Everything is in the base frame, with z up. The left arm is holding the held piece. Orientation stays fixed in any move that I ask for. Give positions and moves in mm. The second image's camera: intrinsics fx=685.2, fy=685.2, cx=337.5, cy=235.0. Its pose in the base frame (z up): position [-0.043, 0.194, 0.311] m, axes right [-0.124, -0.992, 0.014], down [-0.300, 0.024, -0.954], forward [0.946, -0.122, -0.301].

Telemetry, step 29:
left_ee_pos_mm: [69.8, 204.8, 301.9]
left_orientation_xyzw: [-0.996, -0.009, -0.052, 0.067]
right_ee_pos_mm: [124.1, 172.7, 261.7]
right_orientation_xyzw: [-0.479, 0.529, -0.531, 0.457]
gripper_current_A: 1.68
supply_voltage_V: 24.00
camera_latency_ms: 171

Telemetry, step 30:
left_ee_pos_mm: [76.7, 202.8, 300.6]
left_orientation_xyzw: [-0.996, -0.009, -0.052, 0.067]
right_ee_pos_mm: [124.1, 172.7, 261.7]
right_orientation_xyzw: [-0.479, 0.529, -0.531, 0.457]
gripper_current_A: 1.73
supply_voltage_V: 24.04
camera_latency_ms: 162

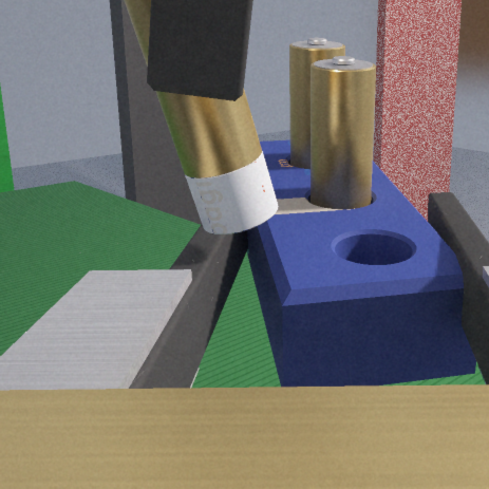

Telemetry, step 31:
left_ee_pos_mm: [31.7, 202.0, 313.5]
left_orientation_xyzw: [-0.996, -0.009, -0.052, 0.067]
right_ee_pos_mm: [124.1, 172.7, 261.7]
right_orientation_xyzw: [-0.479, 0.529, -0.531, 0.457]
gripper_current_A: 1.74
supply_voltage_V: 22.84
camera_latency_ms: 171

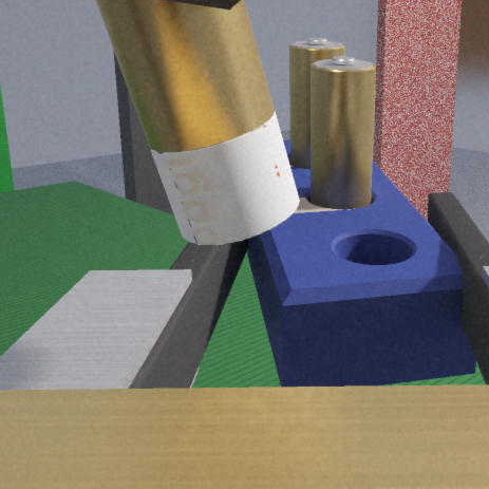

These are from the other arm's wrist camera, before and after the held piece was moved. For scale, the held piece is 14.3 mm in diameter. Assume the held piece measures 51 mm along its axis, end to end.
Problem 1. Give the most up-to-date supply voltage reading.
22.84 V
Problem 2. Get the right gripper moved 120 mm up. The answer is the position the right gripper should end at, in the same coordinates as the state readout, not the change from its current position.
[124.1, 172.7, 381.7]
